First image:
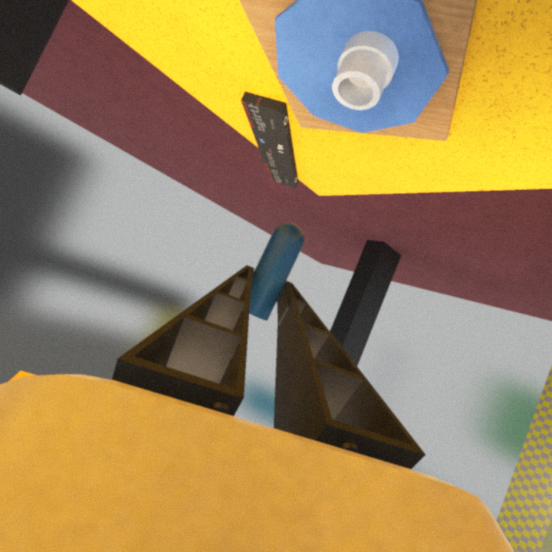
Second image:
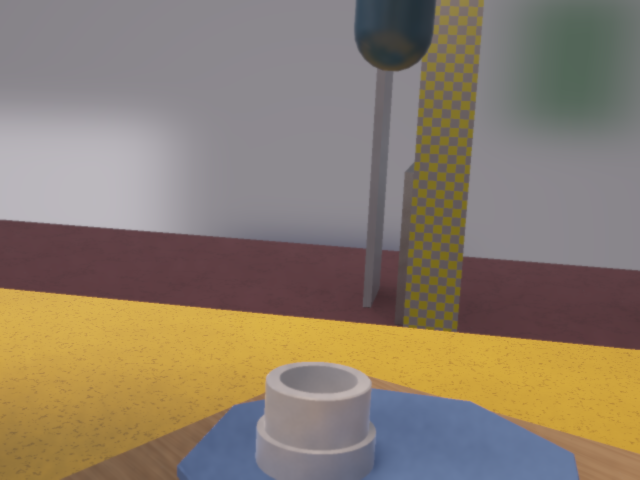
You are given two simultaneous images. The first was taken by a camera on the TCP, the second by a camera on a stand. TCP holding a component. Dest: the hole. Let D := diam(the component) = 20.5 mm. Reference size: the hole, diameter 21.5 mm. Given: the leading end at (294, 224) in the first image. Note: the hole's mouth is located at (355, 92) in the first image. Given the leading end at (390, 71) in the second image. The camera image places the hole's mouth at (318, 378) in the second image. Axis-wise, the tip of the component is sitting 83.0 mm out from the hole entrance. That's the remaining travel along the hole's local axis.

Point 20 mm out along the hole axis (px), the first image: (342, 122)
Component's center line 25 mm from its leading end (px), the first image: (277, 260)
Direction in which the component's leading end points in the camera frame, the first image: [0.43, -0.90, 0.07]
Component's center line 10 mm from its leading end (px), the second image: (393, 31)
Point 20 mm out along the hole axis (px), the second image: (322, 307)
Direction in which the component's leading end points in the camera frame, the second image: [-0.06, 0.98, 0.21]
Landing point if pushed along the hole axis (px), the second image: (371, 375)
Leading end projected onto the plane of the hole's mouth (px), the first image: (344, 107)
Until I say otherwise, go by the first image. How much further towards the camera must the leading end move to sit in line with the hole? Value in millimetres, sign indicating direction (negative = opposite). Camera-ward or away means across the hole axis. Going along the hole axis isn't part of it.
15.2
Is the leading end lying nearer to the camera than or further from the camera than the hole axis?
Further
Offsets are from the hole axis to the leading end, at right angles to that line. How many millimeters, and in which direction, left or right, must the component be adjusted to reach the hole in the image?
2.4 mm, right
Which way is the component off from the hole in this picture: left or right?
left
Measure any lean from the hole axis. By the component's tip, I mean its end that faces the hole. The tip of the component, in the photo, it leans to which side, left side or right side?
right
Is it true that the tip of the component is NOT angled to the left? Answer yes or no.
yes
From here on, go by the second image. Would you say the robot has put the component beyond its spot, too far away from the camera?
Yes
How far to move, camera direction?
5.5 mm toward the camera.
